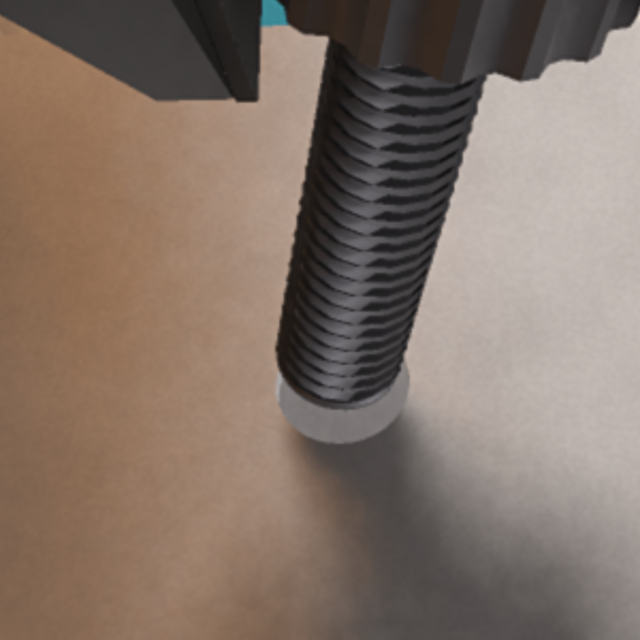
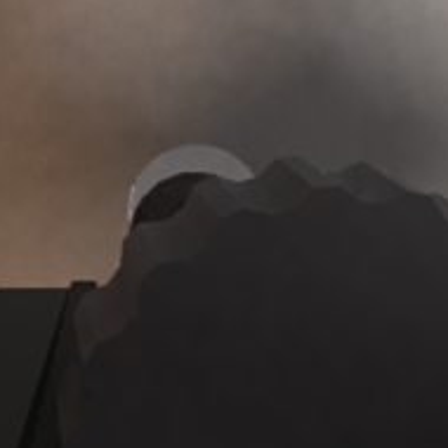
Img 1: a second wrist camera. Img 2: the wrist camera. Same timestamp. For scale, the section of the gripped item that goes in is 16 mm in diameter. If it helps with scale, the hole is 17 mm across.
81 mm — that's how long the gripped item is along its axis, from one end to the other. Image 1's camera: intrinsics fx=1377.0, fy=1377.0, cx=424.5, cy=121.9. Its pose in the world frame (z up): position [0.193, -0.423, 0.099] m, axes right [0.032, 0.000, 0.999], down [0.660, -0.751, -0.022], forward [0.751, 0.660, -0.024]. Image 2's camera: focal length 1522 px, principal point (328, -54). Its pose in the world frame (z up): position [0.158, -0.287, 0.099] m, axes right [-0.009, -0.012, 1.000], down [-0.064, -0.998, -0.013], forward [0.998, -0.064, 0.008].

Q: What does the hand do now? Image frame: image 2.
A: Tilt the gripped item's rear end 12° to the left and 3° toward the bottom of the picture, pivoting on its tip. Move the gripped item 1.0 mm toward the top of the picture. Then guide it straight in.
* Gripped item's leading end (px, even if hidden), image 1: (338, 357)
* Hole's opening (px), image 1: (342, 382)
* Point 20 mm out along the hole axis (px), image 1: (329, 293)
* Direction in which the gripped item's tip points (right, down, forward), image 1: [-0.18, 0.69, 0.71]
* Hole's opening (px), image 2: (196, 212)
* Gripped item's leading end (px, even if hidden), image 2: (192, 235)
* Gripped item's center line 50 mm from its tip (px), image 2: (265, 346)
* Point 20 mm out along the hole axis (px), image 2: (182, 254)
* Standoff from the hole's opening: 7.6 mm
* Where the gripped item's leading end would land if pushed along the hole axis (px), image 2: (197, 219)
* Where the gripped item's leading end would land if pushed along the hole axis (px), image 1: (342, 389)
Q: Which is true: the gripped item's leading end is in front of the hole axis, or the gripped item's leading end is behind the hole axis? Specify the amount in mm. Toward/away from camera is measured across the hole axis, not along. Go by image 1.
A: In front, 1.0 mm
